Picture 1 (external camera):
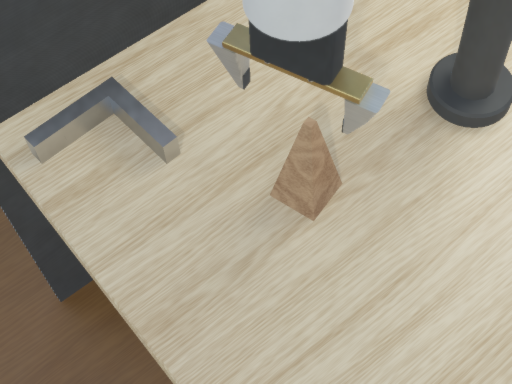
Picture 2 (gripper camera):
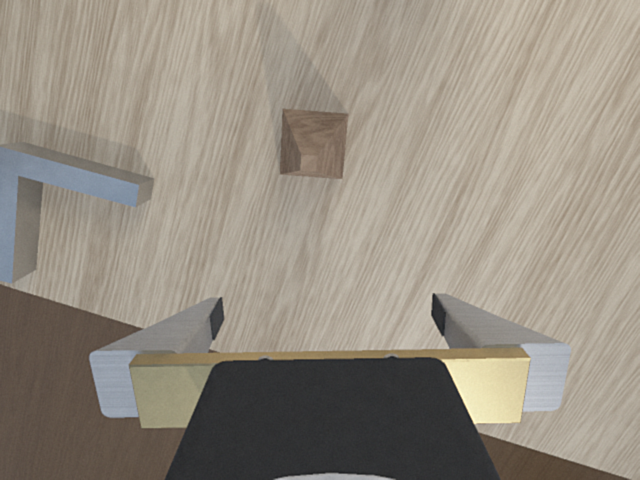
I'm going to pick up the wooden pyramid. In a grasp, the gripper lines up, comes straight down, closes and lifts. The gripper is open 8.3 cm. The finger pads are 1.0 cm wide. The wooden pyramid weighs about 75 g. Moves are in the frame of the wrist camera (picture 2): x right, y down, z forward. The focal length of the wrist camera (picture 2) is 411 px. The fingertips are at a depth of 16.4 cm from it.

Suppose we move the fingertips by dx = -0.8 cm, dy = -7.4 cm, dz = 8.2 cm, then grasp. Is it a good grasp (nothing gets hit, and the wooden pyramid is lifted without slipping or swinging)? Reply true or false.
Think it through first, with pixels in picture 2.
Open fingertips: [243, 161] and [381, 157]
Their height above the table: 9.4 cm
Way in: clear.
The fingers overlap it by 2.0 cm from their tips.
Width at the pads: 1.6 cm
Once gripped, the pads press on it about 10° from head-on.
Weight: about 75 g
Center of mass: [312, 148], 0.1 cm horizontally from the middle of where it's gripped
The pads can hold that.
Answer: true
